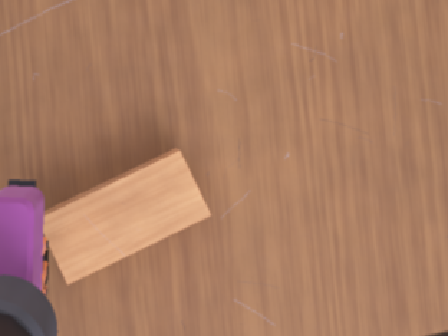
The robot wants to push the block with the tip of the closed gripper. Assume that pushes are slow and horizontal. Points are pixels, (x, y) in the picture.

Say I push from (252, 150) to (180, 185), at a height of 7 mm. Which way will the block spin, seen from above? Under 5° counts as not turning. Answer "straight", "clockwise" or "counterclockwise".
straight
